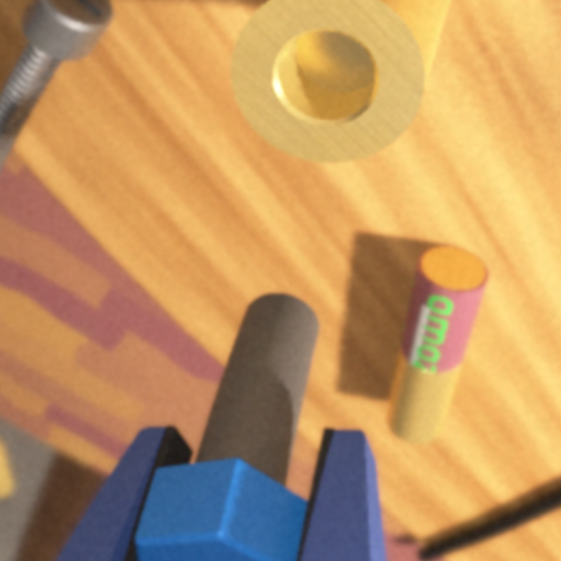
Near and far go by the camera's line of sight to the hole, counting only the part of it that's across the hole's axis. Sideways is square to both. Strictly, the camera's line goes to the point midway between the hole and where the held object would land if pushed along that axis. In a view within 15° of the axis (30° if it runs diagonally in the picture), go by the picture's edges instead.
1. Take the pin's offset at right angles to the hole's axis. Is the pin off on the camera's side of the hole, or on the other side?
the other side
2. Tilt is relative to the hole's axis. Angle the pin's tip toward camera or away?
toward
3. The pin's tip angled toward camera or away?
away
